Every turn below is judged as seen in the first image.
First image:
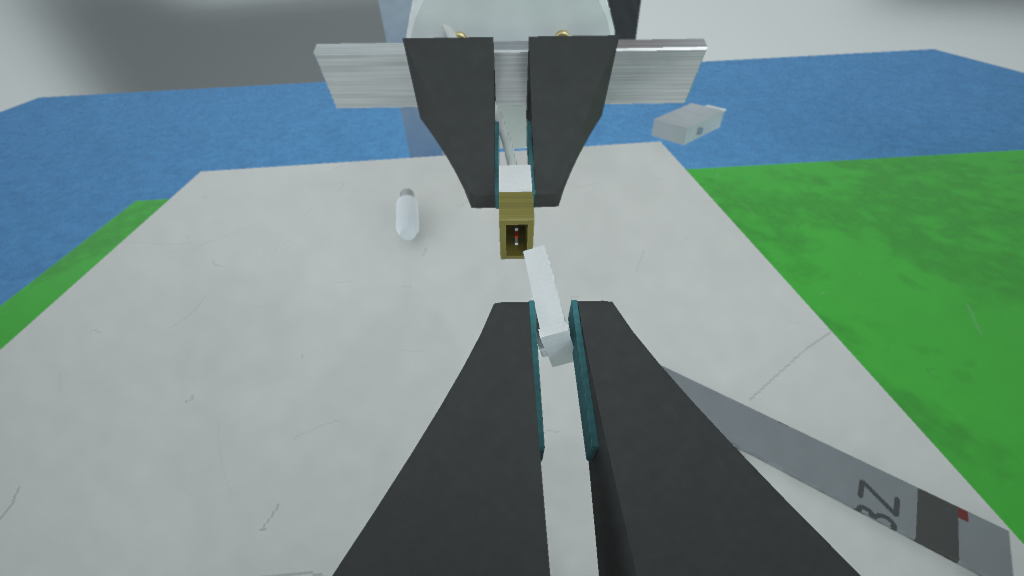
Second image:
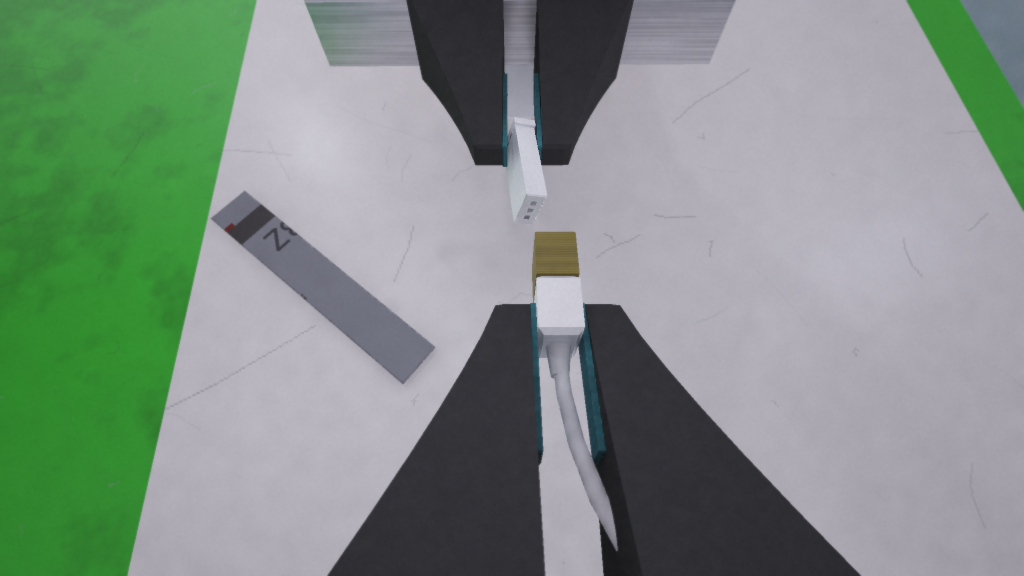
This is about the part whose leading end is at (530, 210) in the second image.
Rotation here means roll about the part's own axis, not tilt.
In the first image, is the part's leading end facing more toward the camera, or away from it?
away

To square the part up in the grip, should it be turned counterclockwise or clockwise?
clockwise

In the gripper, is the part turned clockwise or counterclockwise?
counterclockwise
